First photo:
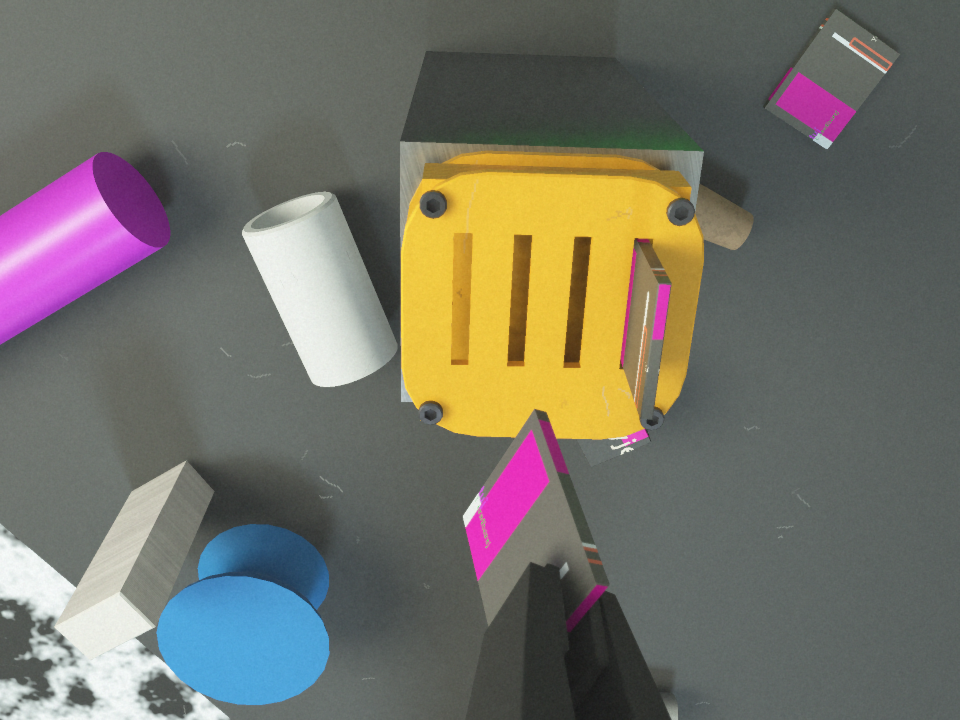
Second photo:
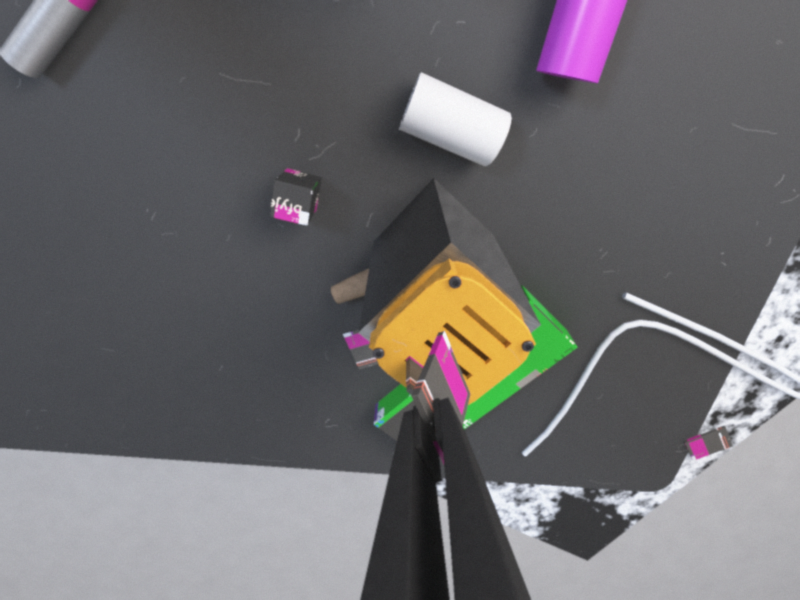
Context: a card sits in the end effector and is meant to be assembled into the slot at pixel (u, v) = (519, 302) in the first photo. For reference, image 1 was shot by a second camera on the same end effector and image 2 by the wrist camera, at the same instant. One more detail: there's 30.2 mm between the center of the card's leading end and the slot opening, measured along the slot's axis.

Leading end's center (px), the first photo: x=502, y=465
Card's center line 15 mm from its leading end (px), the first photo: x=524, y=540
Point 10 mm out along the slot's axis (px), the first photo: x=522, y=326
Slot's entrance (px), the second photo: x=466, y=343
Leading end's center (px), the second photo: x=454, y=363
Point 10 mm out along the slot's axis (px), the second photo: x=470, y=358
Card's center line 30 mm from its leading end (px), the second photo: x=433, y=428
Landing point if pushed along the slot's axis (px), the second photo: x=446, y=316
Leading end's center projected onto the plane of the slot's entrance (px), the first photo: x=497, y=374
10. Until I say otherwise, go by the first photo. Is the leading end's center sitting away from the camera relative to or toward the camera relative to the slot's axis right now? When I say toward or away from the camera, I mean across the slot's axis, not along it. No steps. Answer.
Away
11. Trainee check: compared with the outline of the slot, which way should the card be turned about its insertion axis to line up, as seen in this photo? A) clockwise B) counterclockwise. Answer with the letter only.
B
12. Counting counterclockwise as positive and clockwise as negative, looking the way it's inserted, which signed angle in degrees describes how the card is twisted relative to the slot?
-23.8°
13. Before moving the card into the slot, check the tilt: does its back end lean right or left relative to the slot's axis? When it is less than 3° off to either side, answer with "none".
Right
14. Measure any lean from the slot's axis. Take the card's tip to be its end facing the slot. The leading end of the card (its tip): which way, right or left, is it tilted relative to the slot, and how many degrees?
Left, 9.0°
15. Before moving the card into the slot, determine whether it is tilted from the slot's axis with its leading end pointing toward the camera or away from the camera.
Toward
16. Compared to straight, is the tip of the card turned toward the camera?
Yes
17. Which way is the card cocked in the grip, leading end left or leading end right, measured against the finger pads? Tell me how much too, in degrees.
Left, 15.2°
